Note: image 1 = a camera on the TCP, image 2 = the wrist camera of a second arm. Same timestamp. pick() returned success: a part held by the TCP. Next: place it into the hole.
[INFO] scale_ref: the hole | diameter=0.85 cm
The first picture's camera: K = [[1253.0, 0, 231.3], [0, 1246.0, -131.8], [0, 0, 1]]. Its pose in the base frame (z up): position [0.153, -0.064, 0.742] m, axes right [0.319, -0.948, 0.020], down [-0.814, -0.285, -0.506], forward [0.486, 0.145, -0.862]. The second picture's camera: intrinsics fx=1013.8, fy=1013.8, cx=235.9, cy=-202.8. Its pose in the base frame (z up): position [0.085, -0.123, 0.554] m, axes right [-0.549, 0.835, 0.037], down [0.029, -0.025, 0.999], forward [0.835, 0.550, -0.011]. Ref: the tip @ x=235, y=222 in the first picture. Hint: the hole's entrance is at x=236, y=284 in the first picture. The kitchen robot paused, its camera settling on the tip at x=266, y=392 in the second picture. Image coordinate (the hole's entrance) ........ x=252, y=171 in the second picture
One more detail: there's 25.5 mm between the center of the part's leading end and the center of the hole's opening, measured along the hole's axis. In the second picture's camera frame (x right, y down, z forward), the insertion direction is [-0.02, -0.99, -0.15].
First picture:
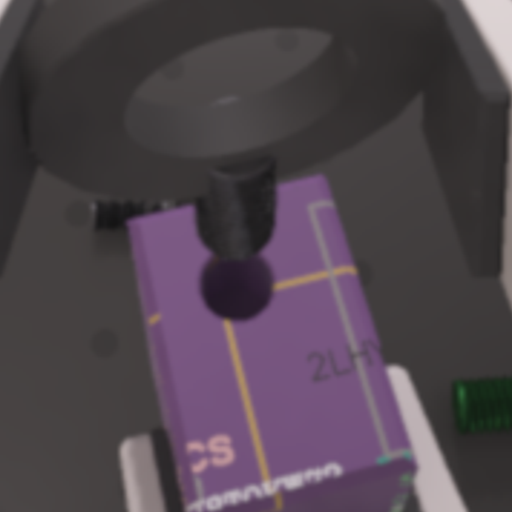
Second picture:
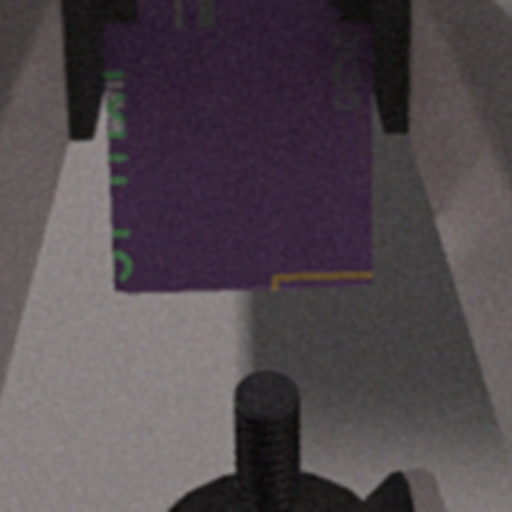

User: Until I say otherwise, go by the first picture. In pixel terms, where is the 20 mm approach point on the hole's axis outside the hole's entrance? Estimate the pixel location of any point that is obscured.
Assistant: x=236, y=209

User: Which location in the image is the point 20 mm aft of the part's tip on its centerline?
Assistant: x=235, y=123

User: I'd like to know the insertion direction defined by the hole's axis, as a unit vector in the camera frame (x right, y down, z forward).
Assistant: [0.00, 0.64, 0.77]

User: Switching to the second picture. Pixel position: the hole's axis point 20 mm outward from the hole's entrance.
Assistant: x=255, y=328

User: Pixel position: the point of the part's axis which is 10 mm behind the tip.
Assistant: x=267, y=468

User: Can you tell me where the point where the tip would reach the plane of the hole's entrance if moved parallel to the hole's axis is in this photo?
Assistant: x=263, y=188

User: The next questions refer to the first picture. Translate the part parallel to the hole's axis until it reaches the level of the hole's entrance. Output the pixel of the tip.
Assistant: x=235, y=317

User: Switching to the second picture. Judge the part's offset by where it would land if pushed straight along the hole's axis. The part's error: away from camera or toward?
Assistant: Toward the camera.

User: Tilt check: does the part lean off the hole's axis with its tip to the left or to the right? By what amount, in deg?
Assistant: 0°
